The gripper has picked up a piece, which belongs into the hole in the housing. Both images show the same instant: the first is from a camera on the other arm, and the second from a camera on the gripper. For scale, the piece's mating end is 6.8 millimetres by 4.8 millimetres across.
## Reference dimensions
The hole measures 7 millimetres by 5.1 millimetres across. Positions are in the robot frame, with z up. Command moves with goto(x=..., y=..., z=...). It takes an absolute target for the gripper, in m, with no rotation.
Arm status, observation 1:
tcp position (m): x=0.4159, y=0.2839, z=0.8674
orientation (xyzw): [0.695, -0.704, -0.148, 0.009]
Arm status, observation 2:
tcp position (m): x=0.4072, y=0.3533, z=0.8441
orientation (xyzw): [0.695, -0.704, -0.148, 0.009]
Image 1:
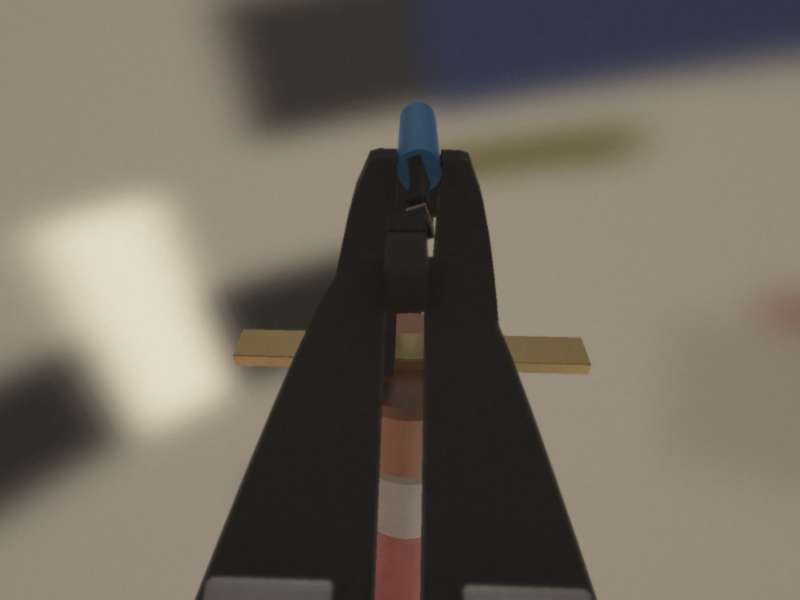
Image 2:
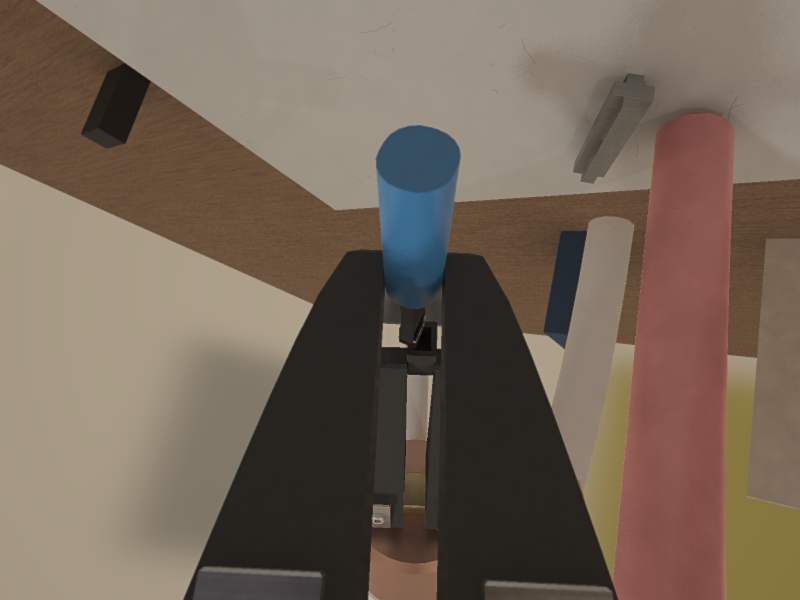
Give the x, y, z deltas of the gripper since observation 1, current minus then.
x=-0.0087, y=0.0694, z=-0.0233

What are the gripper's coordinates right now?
x=0.4072, y=0.3533, z=0.8441
